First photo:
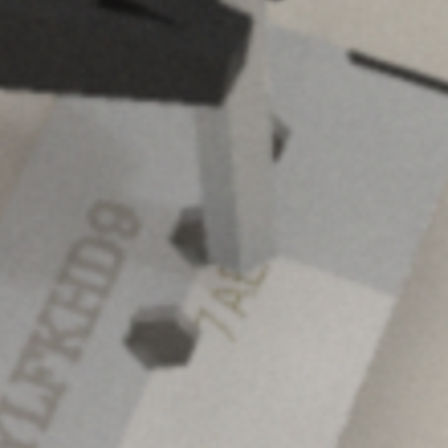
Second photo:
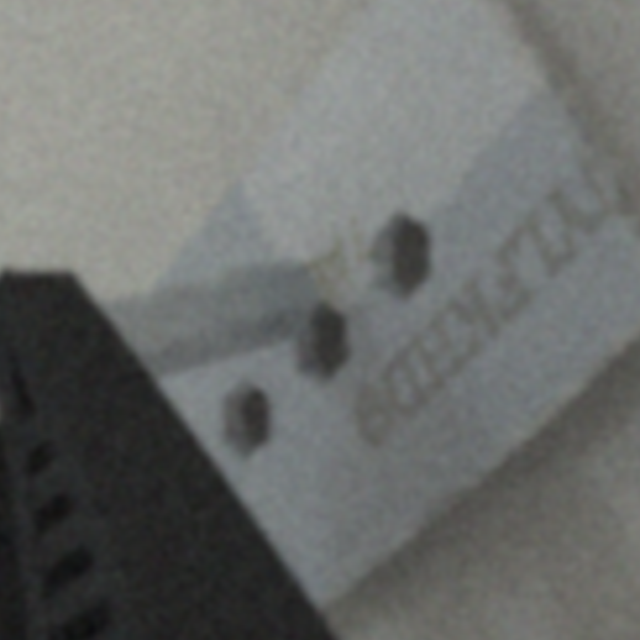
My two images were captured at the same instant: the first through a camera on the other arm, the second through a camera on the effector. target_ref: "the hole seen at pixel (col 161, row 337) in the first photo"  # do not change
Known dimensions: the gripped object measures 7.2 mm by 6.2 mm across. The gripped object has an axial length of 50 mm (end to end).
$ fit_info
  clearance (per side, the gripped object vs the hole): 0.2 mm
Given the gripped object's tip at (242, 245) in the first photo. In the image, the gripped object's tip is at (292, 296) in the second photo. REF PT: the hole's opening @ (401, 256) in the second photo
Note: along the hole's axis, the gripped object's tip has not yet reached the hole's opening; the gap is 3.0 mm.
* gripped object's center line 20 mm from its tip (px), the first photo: (232, 109)
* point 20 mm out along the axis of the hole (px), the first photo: (181, 224)
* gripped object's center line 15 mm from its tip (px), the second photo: (179, 327)
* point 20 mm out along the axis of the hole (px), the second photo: (236, 257)
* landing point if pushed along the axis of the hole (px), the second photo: (314, 295)
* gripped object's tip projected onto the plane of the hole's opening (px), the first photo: (239, 262)
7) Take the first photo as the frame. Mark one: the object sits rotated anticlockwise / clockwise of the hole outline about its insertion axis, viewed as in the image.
anticlockwise
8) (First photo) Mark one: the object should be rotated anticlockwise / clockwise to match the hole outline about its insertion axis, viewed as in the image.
clockwise
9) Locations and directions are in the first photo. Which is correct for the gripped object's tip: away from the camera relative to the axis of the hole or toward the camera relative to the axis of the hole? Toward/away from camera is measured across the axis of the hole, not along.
away
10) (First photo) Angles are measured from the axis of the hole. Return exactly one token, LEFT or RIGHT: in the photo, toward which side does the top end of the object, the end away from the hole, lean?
LEFT
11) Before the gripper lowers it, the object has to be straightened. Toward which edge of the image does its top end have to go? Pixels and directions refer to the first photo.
Right
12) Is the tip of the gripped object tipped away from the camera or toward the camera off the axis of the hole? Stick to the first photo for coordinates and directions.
toward
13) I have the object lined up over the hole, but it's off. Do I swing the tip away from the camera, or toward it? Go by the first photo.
Away from the camera.
